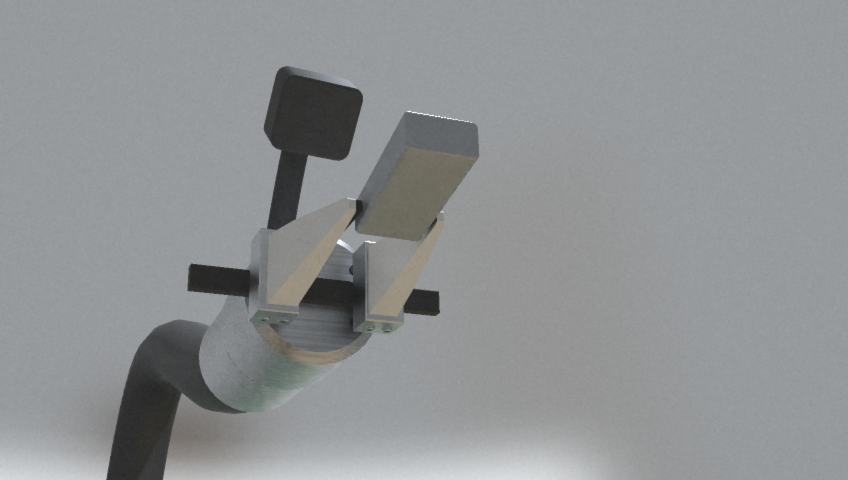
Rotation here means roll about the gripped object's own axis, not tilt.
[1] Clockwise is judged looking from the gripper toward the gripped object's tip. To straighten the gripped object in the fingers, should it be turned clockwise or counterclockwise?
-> Clockwise

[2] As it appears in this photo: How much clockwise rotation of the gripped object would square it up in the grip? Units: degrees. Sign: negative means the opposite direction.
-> -2.5

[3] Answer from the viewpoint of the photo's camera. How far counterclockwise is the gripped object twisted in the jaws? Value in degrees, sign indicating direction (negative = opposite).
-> -2.5
